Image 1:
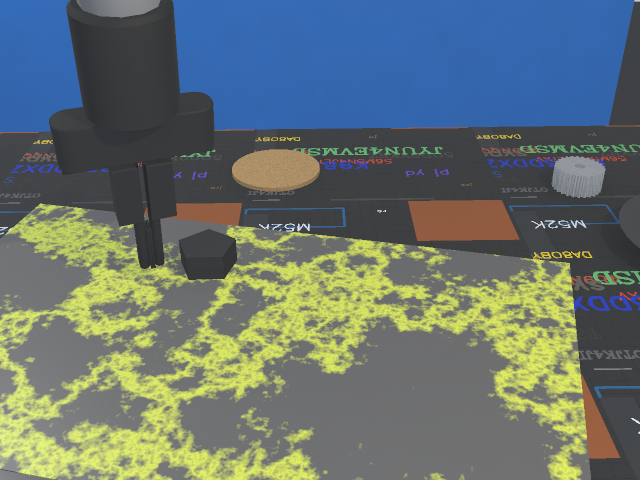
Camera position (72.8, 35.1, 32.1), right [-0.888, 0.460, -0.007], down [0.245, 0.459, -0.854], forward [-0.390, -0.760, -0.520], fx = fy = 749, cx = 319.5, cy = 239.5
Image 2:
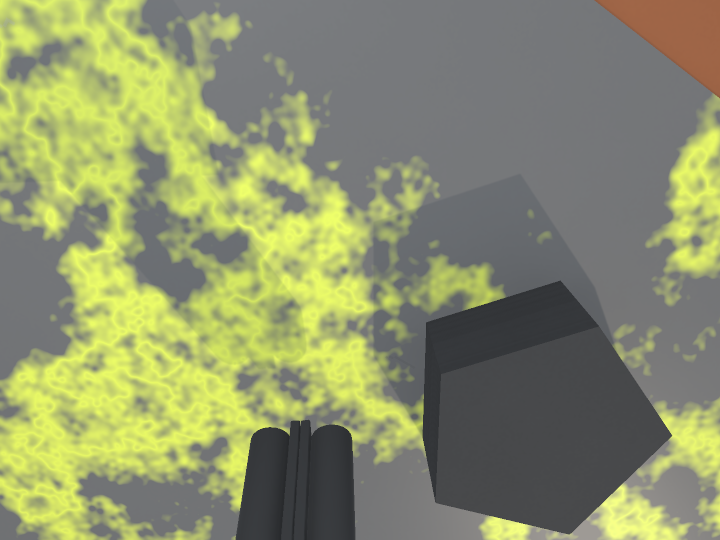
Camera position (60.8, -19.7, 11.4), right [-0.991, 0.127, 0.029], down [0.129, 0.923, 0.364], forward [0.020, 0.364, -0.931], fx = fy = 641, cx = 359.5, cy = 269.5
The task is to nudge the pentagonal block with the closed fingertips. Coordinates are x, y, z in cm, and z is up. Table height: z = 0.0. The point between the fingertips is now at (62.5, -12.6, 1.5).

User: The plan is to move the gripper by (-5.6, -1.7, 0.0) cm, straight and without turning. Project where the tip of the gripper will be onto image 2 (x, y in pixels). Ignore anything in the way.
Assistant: (604, 326)

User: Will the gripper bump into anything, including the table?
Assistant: Yes.
